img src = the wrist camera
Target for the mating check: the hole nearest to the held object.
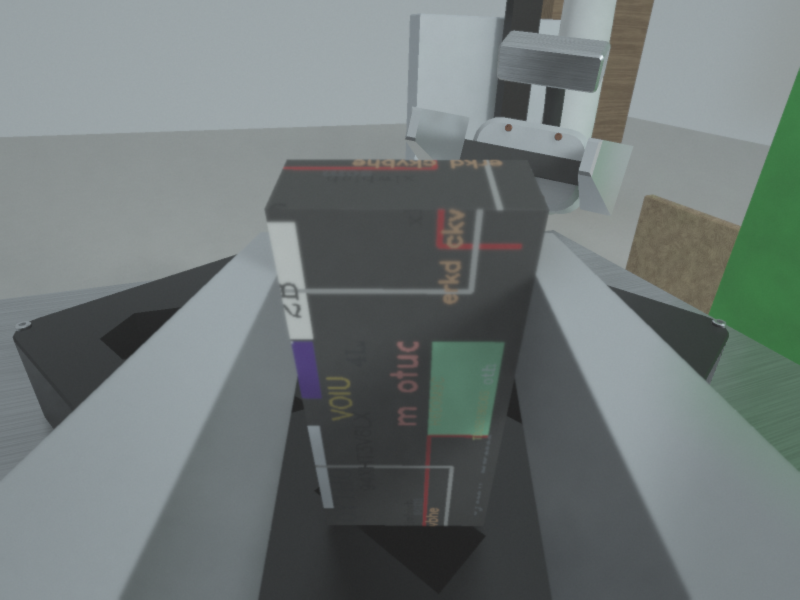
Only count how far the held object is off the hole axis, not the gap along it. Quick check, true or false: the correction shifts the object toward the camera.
True
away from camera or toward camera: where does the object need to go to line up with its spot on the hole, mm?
toward camera, 2.8 mm
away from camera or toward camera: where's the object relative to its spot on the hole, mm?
away from camera, 2.8 mm
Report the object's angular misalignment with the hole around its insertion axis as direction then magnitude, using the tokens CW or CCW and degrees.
CCW 40
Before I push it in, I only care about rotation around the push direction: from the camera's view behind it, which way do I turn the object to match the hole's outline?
Clockwise
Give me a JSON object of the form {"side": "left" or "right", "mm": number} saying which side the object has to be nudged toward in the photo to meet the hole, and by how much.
{"side": "left", "mm": 2.1}
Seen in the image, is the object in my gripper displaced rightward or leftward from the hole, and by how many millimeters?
Rightward, 2.1 mm
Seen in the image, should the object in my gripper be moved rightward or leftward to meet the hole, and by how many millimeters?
Leftward, 2.1 mm
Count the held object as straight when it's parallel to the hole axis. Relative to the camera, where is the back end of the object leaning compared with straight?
Toward the camera
